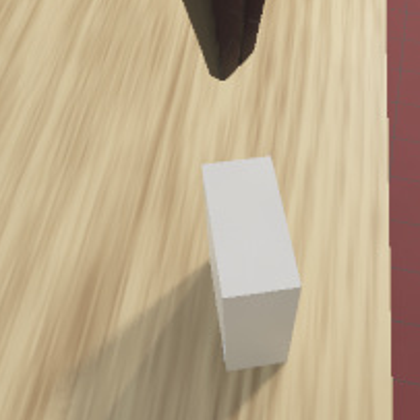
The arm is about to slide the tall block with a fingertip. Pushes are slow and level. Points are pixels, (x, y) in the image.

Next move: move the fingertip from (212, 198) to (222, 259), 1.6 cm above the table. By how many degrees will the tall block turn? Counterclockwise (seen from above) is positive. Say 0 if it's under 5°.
26
